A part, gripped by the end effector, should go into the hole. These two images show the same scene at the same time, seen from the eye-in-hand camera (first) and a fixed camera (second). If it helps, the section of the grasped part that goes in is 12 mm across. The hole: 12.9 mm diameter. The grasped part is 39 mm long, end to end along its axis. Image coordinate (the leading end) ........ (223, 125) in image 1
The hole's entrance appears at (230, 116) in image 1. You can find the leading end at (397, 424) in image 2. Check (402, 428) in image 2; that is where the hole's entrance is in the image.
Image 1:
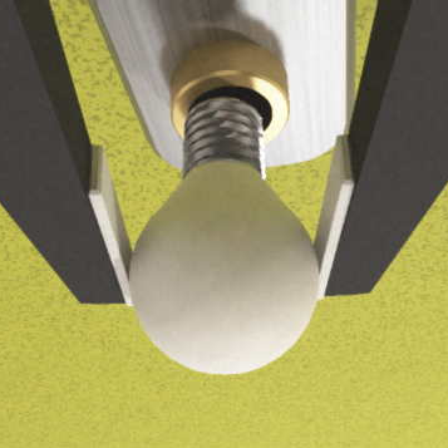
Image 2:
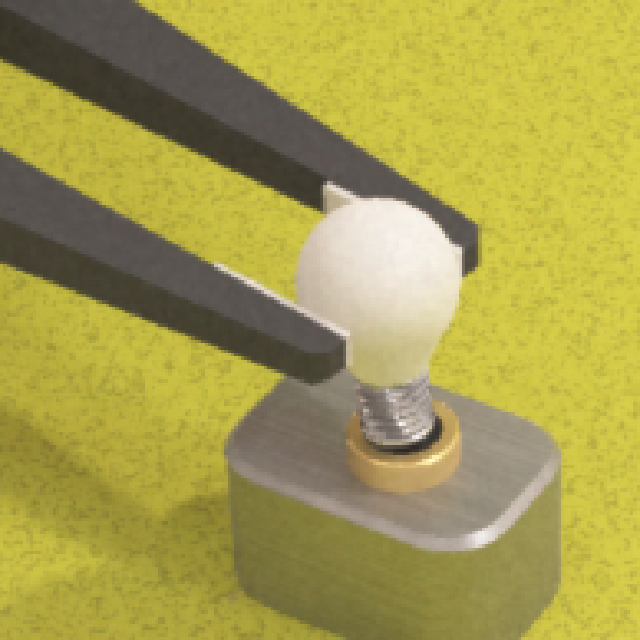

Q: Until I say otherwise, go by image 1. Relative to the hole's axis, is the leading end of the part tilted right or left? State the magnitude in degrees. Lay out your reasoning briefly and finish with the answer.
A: Leading end at (223, 125)
30 mm back along its center line: (224, 300)
If it were straight, that would be at (229, 310)
The difference has a component of 5.2 px left
At about 7.55 px/mm, that's 5.2 / 7.55 = 0.7 mm
Its back end leans asin(0.7 / 30) = 1° that way, so its leading end points right
Answer: right, 1 deg
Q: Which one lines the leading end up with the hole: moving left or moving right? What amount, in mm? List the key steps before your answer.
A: Leading end at (223, 125), hole at (230, 116)
Gap along the axis ≈ 1.6 mm
Pushed straight in, it lands at (222, 117)
Its miss has a component of 7.3 px left
Scale that way ≈ 6.7 px/mm
Offset = 7.3 / 6.7 = 1.1 mm
Answer: right, 1.1 mm
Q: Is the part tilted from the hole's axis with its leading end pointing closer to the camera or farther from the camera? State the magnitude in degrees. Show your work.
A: Leading end at (223, 125)
30 mm back along its center line: (224, 300)
If it were straight, that would be at (229, 310)
The difference has a component of 8.5 px closer to the camera
At about 3.22 px/mm, that's 8.5 / 3.22 = 2.6 mm
Its back end leans asin(2.6 / 30) = 5° that way, so its leading end points farther from the camera
Answer: farther, 5 deg
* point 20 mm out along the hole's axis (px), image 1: (234, 234)
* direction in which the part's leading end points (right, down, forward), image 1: [0.00, -0.91, 0.41]
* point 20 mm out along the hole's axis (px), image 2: (398, 327)
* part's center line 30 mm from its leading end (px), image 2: (375, 265)
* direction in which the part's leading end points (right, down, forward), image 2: [0.10, 0.67, 0.73]
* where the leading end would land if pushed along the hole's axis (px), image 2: (398, 432)
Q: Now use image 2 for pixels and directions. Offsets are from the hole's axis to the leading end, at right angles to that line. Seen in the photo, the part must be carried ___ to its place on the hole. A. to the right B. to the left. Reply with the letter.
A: A
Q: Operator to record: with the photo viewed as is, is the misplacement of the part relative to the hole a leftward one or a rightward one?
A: Leftward
